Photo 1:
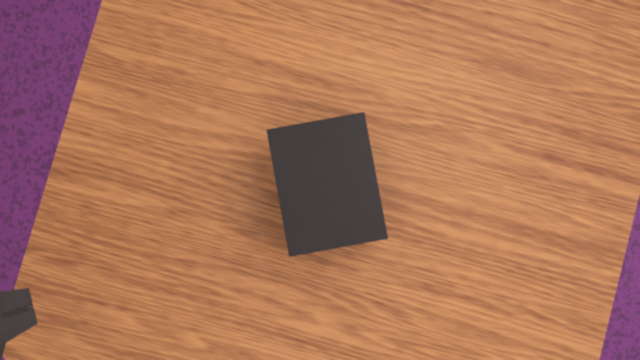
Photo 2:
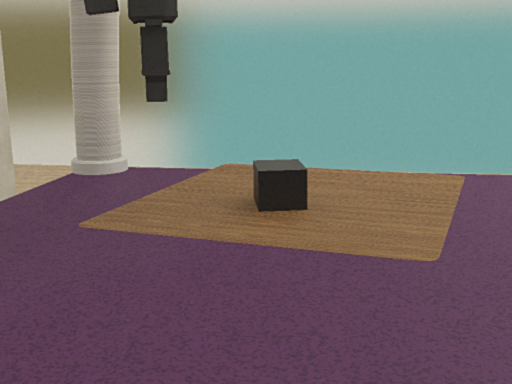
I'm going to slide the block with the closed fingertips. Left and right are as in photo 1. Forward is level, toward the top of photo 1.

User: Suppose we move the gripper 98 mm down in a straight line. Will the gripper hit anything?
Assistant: No
